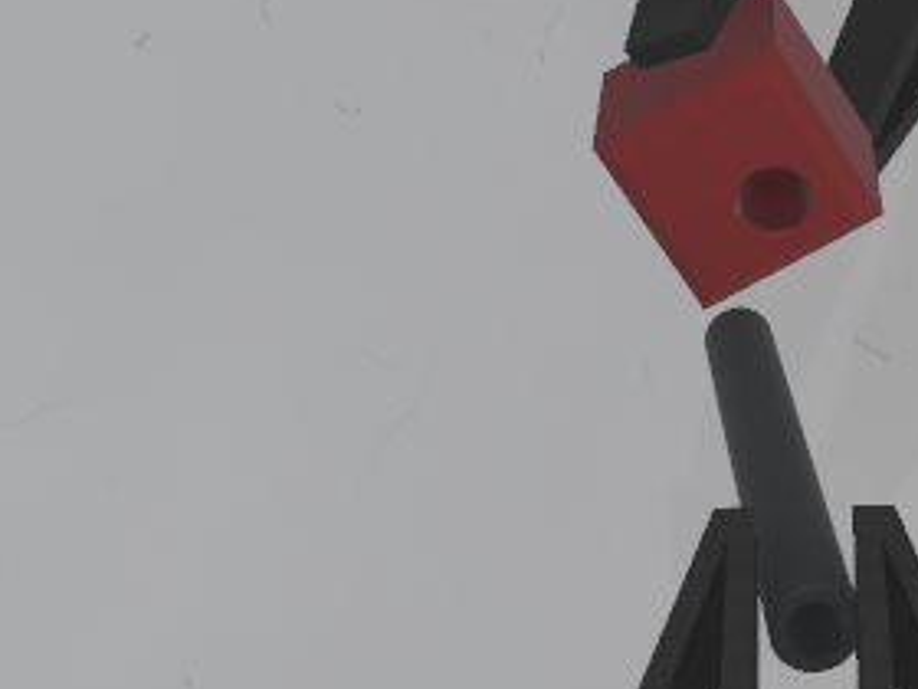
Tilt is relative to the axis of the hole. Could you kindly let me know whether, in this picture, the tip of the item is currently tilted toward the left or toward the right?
The tip is tilted toward the left.
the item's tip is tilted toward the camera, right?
no
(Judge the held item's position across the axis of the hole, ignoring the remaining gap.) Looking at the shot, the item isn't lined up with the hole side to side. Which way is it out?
Left
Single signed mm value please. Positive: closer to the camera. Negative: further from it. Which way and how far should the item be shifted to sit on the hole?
12
